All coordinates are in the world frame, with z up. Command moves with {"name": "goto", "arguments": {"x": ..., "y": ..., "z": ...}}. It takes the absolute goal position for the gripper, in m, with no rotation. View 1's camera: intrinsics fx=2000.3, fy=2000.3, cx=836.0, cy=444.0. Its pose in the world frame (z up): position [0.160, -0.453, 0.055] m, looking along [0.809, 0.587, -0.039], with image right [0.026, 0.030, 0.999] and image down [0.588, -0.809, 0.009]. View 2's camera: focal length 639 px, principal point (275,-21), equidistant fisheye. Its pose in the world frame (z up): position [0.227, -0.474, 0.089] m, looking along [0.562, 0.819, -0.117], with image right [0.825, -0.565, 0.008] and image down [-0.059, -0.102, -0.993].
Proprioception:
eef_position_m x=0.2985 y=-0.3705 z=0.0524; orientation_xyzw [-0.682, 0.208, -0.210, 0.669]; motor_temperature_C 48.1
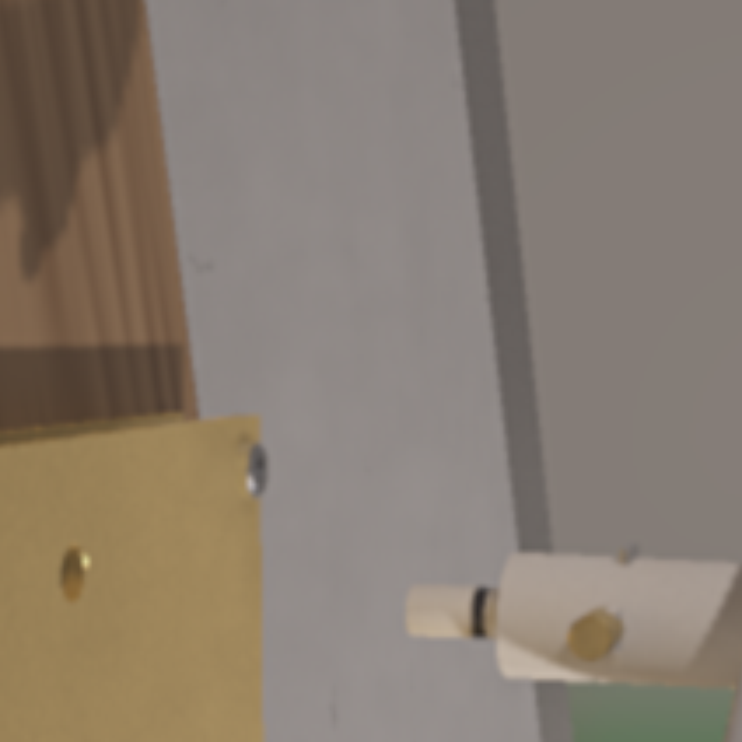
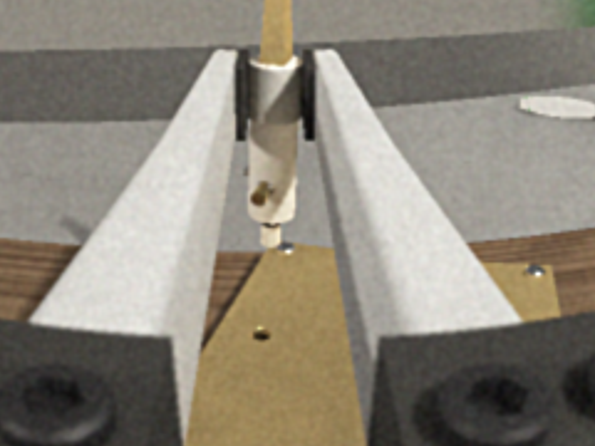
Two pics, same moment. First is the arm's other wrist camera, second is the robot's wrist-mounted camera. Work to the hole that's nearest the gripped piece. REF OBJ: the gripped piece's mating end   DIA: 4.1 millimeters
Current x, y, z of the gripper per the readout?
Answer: x=0.2985 y=-0.3705 z=0.0524

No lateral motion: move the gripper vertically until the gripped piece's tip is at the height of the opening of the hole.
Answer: {"name": "goto", "arguments": {"x": 0.2985, "y": -0.3705, "z": 0.0241}}

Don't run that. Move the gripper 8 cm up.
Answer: {"name": "goto", "arguments": {"x": 0.2985, "y": -0.3705, "z": 0.1324}}
